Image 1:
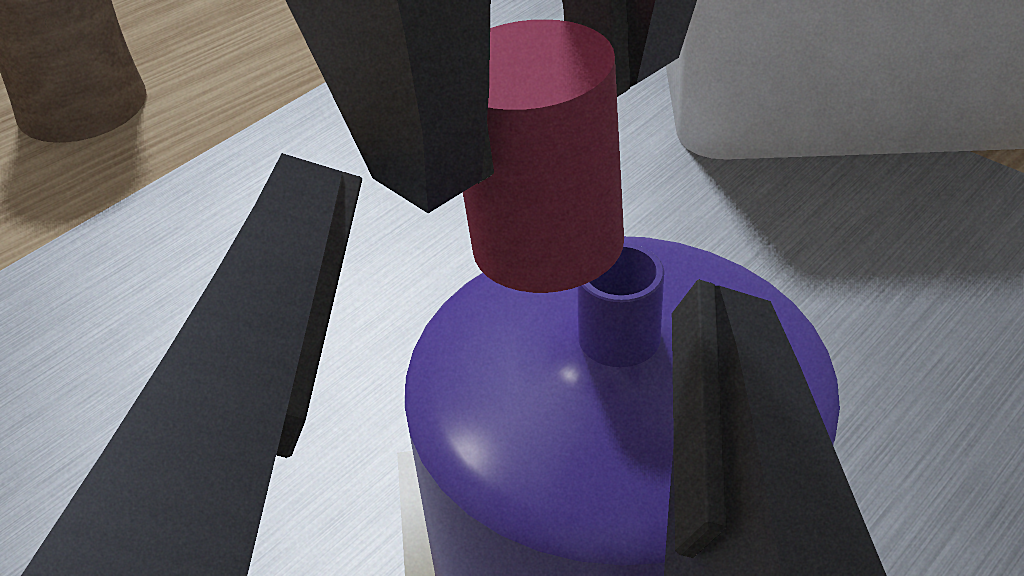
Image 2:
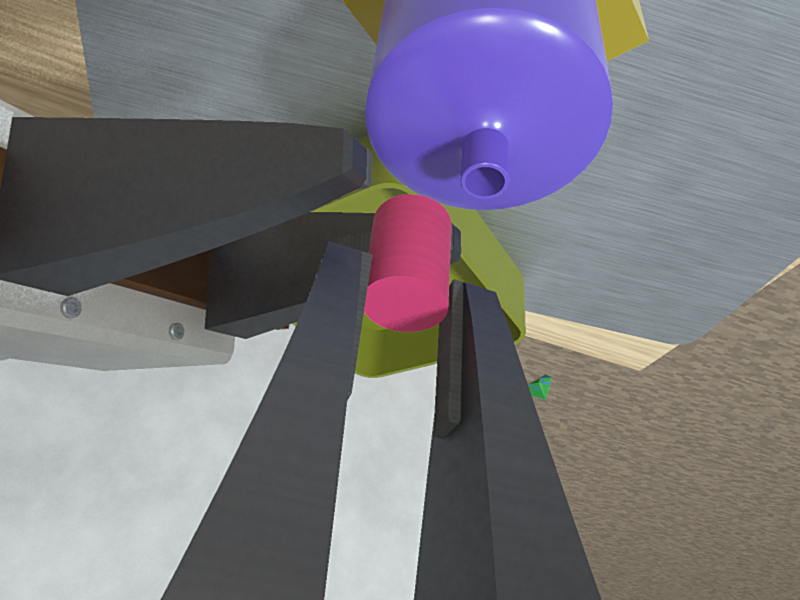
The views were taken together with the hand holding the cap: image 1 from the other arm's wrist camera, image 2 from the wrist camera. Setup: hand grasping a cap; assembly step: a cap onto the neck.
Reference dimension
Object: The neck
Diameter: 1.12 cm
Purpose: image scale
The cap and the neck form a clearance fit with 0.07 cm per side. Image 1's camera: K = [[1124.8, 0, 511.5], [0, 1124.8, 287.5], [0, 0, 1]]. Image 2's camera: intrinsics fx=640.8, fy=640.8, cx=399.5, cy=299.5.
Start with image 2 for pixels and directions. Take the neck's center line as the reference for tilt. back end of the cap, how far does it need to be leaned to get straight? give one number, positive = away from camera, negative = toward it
+4°
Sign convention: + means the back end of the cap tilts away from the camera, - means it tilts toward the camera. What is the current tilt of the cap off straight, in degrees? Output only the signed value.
-4
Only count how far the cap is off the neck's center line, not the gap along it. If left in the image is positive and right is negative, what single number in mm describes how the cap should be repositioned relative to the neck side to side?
-16 mm
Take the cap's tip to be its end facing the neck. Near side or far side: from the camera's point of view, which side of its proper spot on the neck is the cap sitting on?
Near side
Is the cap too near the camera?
Yes
